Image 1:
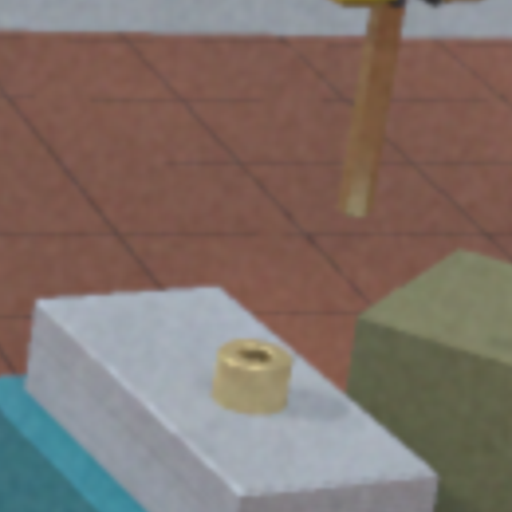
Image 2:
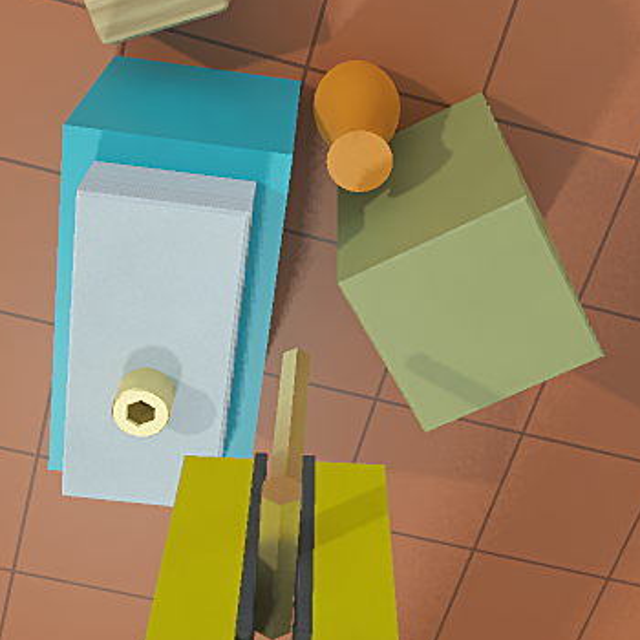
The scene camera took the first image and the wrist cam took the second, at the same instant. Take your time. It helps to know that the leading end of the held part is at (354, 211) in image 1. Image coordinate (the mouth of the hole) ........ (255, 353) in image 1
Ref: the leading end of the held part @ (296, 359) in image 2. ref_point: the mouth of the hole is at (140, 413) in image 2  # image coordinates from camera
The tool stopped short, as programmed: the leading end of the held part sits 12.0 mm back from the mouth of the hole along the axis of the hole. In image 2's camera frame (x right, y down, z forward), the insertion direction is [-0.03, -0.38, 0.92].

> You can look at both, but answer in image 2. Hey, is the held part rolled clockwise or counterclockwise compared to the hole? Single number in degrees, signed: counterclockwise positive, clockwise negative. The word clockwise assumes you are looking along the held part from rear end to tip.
4
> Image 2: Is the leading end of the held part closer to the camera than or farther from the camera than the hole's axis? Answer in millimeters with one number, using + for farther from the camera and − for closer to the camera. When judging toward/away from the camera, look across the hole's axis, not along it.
-26.5
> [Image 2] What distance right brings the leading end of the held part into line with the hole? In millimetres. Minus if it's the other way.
-27.4
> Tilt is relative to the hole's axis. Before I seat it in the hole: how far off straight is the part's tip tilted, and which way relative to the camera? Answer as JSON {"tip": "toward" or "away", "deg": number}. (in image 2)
{"tip": "toward", "deg": 2}
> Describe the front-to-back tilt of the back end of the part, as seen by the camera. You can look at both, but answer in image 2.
Leaning away from the camera
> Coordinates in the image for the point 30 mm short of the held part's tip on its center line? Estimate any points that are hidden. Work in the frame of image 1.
(382, 38)
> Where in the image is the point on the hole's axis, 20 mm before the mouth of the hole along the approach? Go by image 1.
(272, 232)
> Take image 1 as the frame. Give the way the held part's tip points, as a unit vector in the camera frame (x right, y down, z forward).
[-0.14, 0.90, 0.42]
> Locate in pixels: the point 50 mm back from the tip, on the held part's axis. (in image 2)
(278, 564)
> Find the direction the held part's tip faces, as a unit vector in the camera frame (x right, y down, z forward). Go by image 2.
[-0.01, -0.42, 0.91]
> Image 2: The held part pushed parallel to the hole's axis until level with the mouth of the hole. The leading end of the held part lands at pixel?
(298, 326)
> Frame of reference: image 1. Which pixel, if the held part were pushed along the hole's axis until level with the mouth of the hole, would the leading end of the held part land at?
(344, 280)
